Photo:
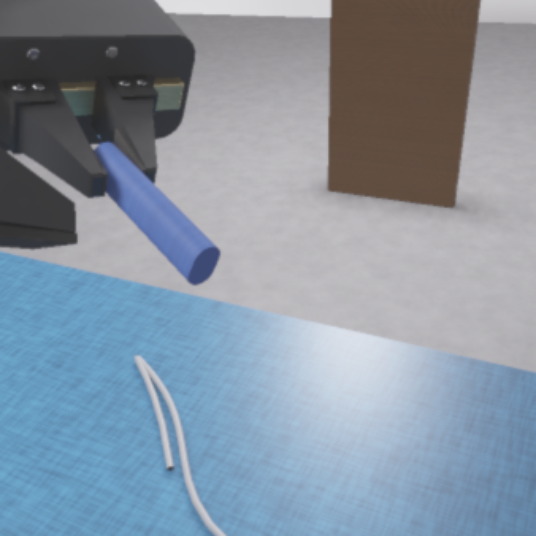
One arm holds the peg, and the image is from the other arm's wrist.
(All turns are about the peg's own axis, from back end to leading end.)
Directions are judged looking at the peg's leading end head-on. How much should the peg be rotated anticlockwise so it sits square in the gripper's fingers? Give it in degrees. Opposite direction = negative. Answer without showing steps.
13

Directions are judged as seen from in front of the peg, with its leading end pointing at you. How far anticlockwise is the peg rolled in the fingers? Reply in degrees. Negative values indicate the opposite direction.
-13

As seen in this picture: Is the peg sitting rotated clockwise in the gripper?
Yes

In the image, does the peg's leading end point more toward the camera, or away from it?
Toward

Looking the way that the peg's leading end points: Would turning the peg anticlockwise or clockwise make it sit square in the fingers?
Clockwise
